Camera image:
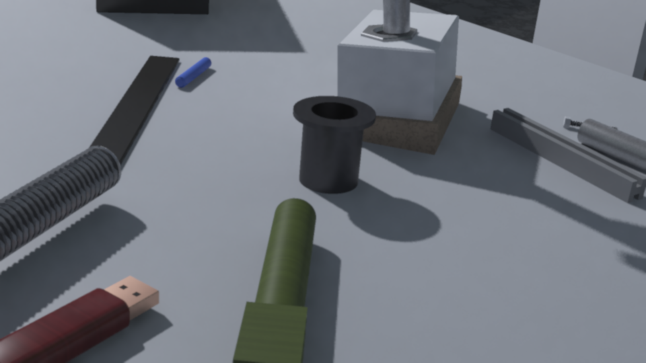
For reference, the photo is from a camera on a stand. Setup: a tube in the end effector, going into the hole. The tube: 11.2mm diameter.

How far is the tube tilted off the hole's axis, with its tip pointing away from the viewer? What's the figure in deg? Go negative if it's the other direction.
-0.8
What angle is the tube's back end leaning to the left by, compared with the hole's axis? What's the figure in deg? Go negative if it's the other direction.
2.1
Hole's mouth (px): [389, 30]
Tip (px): [396, 30]
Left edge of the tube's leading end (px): [383, 30]
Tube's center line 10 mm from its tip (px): [396, 6]
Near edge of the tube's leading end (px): [396, 33]
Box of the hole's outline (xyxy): [375, 27, 403, 34]
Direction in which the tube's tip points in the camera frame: [0.04, 0.91, 0.41]
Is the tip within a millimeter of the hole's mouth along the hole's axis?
Yes
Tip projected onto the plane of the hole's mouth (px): [396, 31]
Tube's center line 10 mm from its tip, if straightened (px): [397, 6]
